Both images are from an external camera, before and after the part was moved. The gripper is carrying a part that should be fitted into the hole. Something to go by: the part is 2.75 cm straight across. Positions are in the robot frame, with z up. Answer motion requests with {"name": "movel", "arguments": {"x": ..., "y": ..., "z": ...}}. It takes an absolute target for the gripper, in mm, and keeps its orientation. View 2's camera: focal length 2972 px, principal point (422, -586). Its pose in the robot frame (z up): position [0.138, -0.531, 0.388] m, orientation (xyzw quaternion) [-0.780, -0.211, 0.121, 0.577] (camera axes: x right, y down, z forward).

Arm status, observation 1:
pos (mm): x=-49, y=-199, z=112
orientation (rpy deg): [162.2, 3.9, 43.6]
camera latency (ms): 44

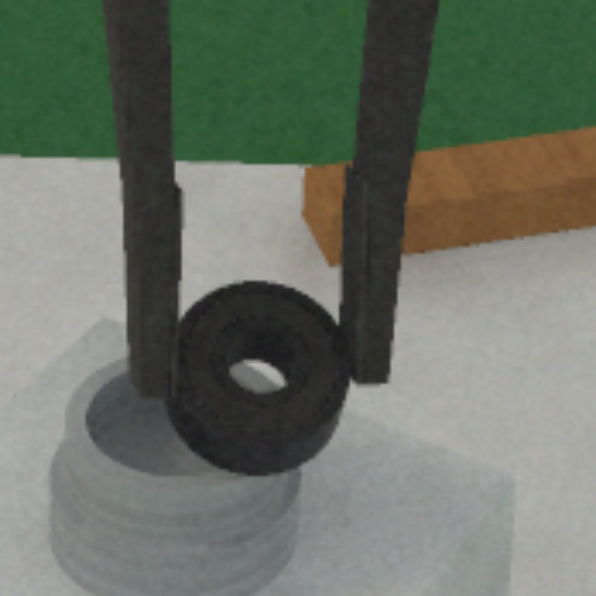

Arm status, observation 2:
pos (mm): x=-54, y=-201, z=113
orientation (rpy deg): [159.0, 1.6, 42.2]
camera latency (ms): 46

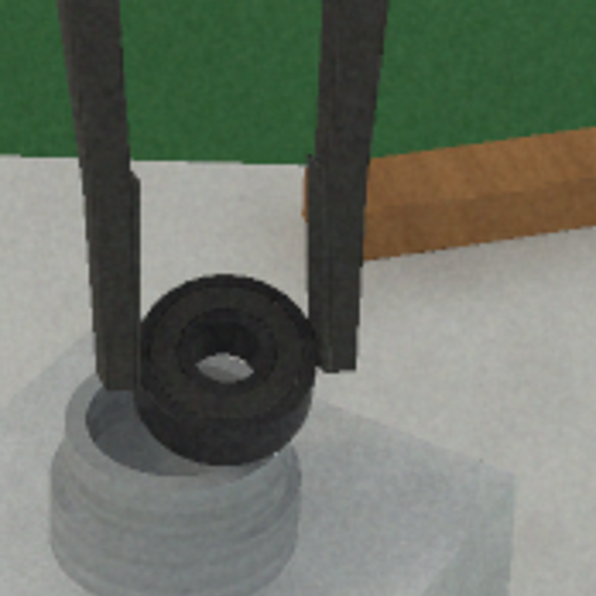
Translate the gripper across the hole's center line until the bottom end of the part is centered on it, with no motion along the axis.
{"name": "movel", "arguments": {"x": -60, "y": -204, "z": 113}}
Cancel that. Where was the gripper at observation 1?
x=-49, y=-199, z=112
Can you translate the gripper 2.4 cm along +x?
{"name": "movel", "arguments": {"x": -30, "y": -201, "z": 113}}
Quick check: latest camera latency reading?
46 ms
